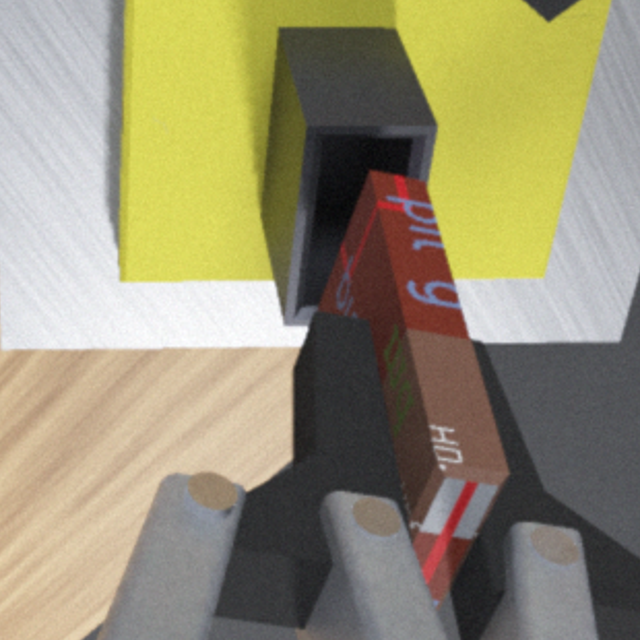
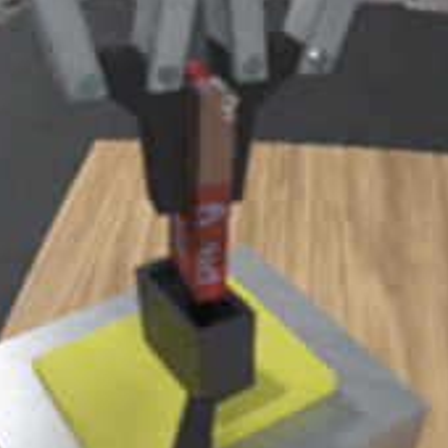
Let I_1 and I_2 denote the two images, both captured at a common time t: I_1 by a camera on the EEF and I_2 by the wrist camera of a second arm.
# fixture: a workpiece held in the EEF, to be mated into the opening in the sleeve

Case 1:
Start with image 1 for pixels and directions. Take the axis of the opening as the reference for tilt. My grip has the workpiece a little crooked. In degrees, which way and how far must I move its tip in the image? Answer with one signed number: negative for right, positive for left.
3.2°
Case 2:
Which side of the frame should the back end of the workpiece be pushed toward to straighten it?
Right
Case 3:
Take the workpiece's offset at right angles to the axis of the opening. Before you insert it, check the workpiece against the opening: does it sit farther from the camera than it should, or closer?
Closer
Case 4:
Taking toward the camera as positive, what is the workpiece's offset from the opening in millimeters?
1.9 mm
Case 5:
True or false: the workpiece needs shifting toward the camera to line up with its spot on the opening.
False
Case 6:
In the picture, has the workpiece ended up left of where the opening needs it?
No
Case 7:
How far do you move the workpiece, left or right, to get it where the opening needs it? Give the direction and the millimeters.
0.7 mm left
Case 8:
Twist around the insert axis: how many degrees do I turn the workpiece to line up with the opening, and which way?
11.0°, counterclockwise
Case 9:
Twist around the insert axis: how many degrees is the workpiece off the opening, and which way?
11.0°, clockwise
